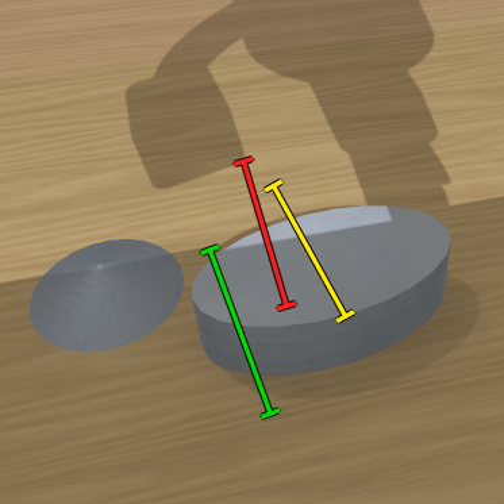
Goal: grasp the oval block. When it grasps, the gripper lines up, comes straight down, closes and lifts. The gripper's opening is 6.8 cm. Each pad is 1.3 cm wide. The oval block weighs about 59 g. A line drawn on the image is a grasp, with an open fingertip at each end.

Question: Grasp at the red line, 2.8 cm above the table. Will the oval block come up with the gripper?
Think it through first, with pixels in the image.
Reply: Open fingertips: [243, 161] and [286, 306]
Way in: clear.
Between the pads: nothing. They close 0.5 cm short of it.
Answer: No
